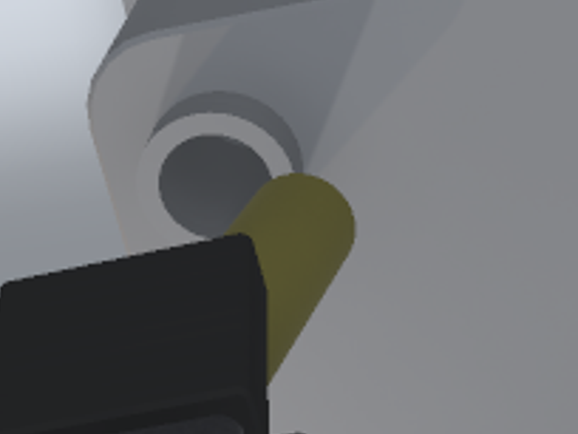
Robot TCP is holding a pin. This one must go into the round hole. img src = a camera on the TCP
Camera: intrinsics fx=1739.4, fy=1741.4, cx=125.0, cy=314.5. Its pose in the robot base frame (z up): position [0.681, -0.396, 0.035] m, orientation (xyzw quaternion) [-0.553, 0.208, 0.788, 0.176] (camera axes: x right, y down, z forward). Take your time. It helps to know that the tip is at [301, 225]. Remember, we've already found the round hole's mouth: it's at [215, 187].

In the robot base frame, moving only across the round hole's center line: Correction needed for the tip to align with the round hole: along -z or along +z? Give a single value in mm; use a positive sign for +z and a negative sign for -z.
13.2
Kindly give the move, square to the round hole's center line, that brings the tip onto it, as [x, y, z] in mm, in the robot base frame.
[0.5, 0.3, 13.2]
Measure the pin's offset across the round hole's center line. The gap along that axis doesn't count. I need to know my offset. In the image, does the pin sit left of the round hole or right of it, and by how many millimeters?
Right of it, 11.9 mm
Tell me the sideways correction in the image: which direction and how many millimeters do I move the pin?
Left, 11.9 mm
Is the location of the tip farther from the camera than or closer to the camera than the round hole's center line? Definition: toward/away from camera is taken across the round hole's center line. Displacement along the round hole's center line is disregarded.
closer
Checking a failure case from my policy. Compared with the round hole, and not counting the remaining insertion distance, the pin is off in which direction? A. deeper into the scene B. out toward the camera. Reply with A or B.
B
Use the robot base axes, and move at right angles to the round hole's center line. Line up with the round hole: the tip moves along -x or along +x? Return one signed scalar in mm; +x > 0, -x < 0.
0.5
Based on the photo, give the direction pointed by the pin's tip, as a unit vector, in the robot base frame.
[-0.58, 0.80, -0.12]
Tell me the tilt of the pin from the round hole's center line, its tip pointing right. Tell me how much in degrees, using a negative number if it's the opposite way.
9
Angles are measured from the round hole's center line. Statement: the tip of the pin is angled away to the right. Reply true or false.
true
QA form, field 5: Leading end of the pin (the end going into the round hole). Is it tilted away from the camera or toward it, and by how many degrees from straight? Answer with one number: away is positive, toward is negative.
3°
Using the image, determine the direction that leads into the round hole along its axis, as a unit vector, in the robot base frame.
[-0.49, 0.87, 0.00]
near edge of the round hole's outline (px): [230, 137]
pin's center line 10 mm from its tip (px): [279, 255]
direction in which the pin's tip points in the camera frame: [0.34, -0.41, 0.85]
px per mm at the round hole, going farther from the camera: 6.8
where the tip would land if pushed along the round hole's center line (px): [314, 175]
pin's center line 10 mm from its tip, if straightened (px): [291, 263]
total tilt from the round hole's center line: 9°
